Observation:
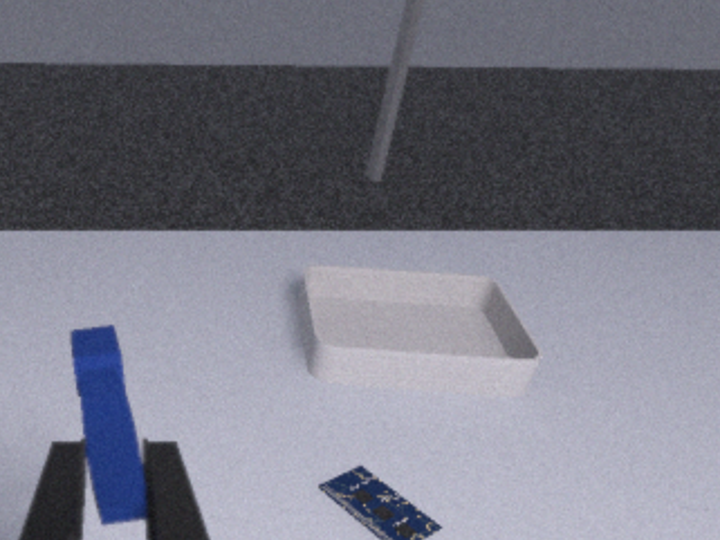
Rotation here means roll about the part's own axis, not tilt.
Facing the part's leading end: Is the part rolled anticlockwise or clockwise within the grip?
Clockwise
